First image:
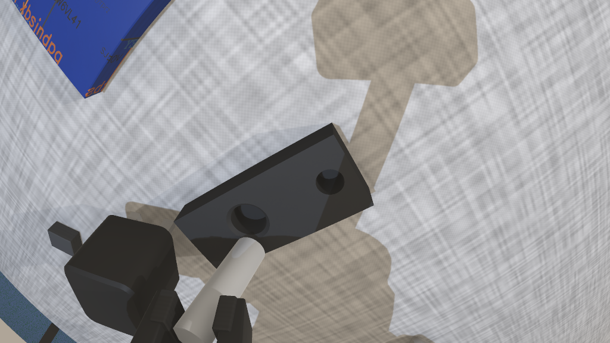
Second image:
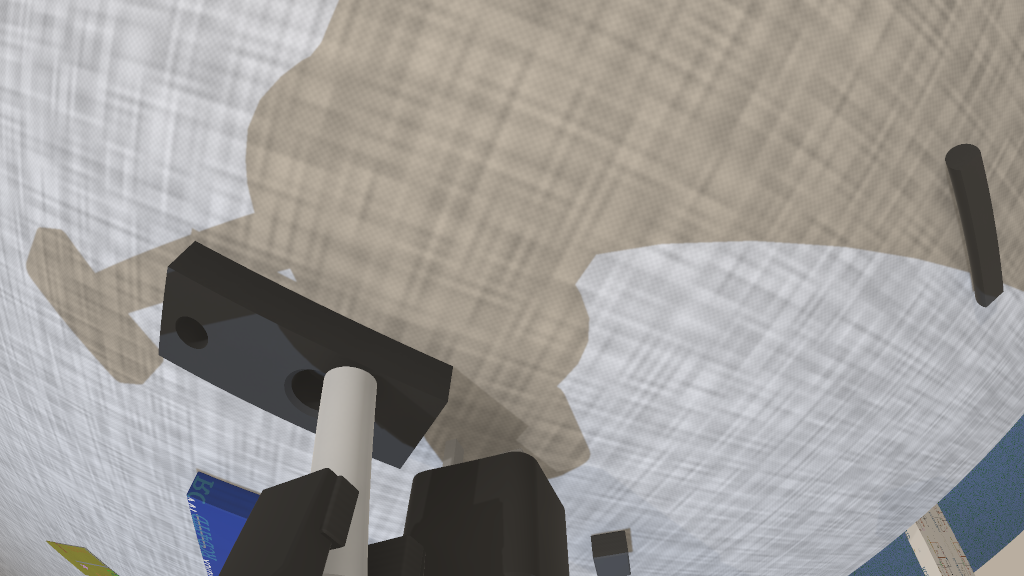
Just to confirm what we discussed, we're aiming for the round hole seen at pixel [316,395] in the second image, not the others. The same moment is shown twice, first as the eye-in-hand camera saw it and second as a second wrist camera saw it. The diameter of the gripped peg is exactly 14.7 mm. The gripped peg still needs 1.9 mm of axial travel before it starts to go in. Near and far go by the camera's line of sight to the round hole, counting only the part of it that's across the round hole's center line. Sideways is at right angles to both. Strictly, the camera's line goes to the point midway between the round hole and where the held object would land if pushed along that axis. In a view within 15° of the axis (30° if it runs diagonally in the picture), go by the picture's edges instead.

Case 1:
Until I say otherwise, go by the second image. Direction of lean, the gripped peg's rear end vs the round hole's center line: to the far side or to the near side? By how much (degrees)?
far side, 7.8 degrees
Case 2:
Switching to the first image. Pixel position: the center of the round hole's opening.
[247, 222]
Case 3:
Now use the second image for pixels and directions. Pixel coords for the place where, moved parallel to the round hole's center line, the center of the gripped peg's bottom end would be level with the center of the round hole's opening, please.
[352, 378]
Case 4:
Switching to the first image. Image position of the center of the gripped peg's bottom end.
[250, 249]
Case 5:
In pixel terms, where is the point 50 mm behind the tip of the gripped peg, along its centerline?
[196, 330]
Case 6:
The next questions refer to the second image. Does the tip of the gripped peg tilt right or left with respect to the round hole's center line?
left
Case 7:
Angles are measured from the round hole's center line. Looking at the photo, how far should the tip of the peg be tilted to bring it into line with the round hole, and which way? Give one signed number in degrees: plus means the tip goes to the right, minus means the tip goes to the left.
11.3°
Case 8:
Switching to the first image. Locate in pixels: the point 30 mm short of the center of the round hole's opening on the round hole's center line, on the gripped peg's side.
[232, 269]
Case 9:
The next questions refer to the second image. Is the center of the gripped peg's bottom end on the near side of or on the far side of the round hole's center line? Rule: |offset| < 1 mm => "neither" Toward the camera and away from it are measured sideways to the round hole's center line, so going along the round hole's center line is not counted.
near side
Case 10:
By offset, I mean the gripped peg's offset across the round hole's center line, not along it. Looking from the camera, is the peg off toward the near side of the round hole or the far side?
Near side
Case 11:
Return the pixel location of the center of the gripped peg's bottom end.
[350, 383]
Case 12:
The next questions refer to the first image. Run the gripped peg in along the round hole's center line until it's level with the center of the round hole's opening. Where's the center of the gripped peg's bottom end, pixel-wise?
[251, 247]
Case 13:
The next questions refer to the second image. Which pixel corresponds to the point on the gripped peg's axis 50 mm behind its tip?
[334, 562]
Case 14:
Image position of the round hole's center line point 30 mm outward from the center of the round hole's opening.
[283, 475]
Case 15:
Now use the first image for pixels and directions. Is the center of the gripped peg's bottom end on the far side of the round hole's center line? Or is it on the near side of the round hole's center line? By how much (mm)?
far side, 14 mm
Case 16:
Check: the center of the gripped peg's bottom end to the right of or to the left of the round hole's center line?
right
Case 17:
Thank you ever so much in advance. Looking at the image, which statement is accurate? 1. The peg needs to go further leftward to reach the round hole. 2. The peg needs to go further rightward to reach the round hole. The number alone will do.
1
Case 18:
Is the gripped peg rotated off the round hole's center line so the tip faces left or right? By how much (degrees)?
right, 13.1 degrees
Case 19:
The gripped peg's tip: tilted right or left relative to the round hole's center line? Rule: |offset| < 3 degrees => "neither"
right
